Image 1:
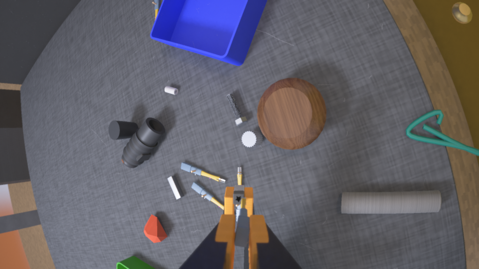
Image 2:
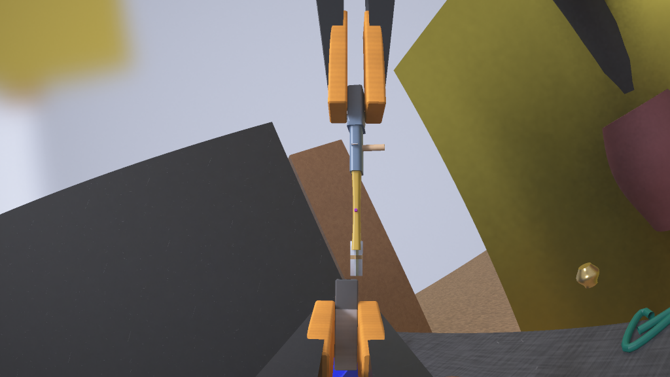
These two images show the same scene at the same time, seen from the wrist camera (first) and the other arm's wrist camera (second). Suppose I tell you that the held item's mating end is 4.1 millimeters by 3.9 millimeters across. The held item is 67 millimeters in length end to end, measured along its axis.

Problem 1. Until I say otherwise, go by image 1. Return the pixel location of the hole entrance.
(238, 198)
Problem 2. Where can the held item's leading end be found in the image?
(243, 199)
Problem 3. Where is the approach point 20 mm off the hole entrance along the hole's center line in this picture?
(237, 207)
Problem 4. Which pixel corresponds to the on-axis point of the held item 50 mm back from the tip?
(242, 224)
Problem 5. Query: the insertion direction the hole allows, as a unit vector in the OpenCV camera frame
[0.02, 0.00, 1.00]
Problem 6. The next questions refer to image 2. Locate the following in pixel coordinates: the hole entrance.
(346, 279)
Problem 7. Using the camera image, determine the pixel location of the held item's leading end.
(356, 275)
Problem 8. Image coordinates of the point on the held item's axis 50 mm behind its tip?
(356, 133)
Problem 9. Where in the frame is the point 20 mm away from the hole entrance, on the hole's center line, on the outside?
(347, 219)
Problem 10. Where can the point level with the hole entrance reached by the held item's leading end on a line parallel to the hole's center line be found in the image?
(356, 279)
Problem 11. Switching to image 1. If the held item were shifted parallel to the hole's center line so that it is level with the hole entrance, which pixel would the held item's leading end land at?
(243, 198)
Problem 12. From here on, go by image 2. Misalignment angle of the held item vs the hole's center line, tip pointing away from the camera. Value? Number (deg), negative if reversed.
+0.1
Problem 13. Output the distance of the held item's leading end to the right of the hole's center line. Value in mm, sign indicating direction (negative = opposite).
+3.3
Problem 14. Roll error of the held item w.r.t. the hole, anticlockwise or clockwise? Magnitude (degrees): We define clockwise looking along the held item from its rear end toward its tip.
Unclear from this view: probably between 26.0 deg clockwise and 13.0 deg anticlockwise. A closer look or another angle would help.
